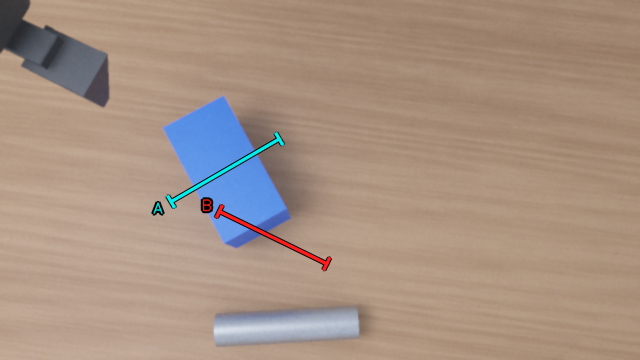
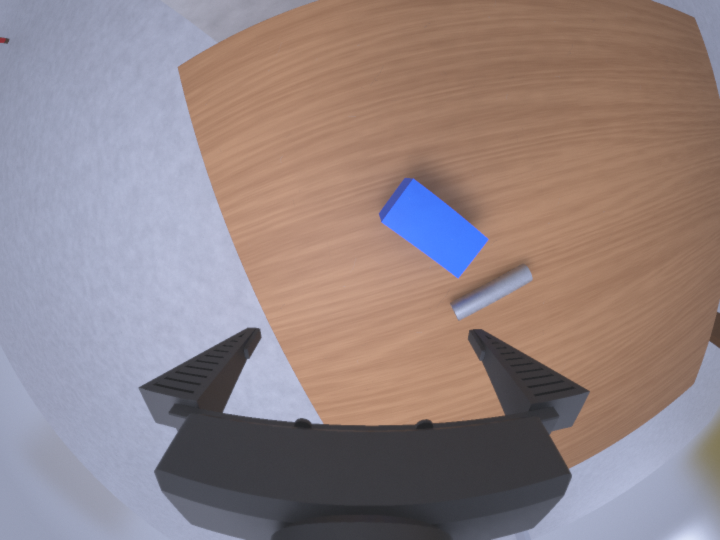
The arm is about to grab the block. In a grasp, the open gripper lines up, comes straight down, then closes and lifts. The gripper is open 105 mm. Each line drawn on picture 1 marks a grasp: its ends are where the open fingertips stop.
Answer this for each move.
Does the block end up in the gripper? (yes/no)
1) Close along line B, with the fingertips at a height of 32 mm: no
